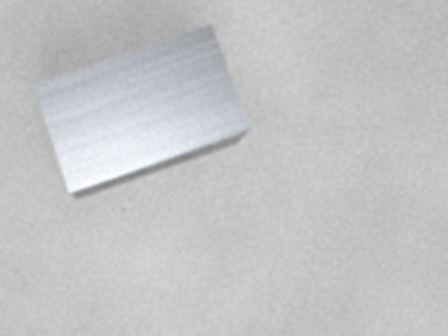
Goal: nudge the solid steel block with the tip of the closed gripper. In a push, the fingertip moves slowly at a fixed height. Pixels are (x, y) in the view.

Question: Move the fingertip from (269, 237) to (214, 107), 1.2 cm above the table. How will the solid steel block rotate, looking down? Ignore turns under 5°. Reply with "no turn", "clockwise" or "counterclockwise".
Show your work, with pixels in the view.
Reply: In the view, it goes mostly up.
The center of mass is at (141, 116).
The push's line passes right of the center of mass.
Pushing up, right of the center of mass, turns it counterclockwise.
Answer: counterclockwise
